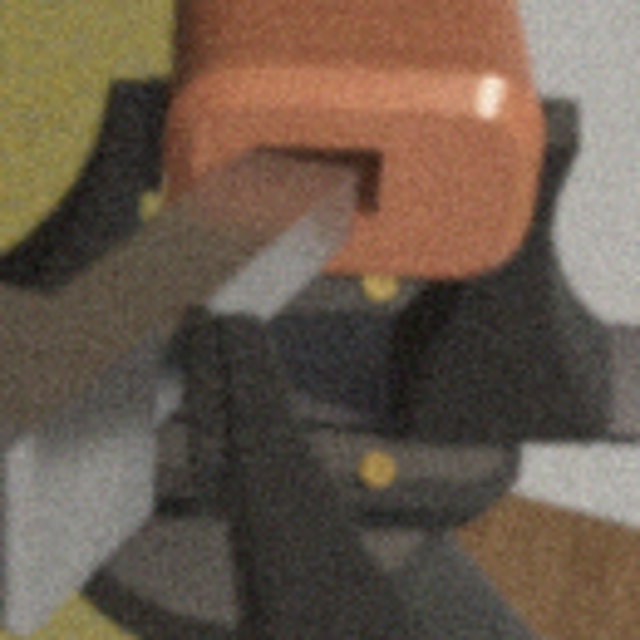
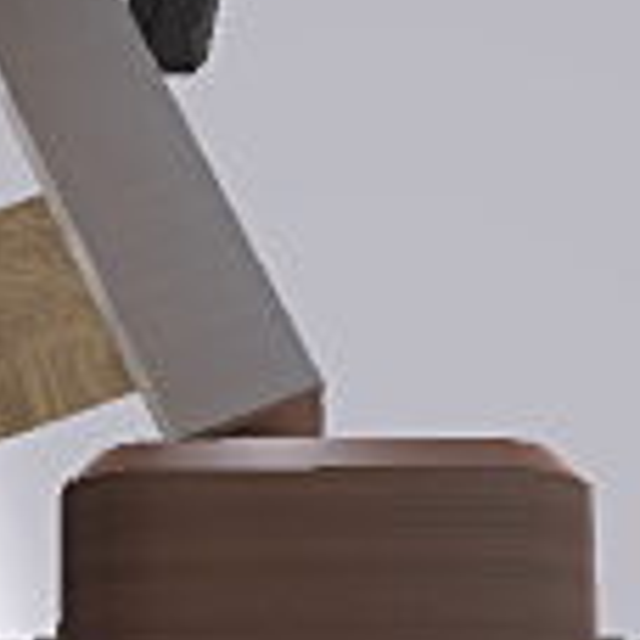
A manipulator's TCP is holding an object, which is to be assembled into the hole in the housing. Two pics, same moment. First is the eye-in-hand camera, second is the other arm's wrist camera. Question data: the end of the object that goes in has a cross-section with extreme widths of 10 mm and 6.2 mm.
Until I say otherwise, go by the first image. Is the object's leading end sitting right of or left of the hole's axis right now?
left
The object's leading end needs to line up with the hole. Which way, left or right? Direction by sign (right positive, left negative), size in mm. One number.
1
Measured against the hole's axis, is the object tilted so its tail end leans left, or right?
left
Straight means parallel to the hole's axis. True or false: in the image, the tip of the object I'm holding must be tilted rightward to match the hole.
False
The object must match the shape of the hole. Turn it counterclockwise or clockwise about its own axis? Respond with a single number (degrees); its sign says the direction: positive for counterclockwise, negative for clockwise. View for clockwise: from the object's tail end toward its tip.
-3
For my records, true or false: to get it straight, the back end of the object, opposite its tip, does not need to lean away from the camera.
False
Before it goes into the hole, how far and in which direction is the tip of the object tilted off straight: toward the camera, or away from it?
18° away from the camera
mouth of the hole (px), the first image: (314, 182)
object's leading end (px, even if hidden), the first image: (300, 192)
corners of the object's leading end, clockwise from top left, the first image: (253, 153), (353, 173), (348, 231), (249, 211)
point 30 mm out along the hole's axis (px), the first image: (326, 422)
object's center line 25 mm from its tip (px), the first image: (176, 297)
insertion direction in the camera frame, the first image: [0.06, -0.63, 0.77]
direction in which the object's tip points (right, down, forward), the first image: [0.45, -0.35, 0.82]
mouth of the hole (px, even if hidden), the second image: (277, 478)
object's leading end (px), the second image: (256, 441)
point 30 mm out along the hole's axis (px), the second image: (277, 34)
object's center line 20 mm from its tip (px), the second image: (138, 207)
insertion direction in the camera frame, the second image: [0.01, 0.98, -0.20]
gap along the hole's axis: 3 mm
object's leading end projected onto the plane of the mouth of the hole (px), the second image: (256, 481)
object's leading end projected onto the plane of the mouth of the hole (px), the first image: (299, 174)
